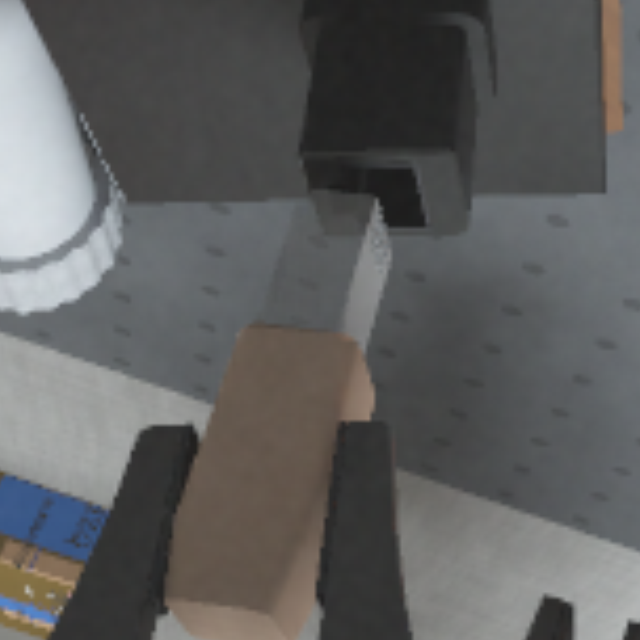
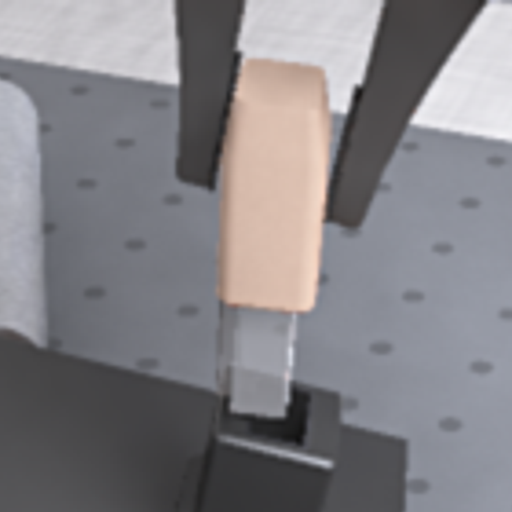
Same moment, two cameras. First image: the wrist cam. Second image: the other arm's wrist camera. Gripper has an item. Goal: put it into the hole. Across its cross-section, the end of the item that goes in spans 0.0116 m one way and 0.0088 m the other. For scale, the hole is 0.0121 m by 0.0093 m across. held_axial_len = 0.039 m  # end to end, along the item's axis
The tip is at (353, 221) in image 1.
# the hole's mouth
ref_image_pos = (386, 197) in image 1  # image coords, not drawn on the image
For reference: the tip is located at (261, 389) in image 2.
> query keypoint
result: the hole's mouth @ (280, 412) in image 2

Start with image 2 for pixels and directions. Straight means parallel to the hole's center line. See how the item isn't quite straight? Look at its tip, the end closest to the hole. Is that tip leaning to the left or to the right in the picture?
Right
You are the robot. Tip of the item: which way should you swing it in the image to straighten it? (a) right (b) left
b
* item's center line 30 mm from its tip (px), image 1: (261, 520)
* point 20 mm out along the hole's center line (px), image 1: (364, 383)
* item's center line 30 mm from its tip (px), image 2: (276, 160)
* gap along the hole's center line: 2.6 mm
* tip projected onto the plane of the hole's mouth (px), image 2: (257, 407)
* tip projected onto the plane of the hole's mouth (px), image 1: (356, 198)
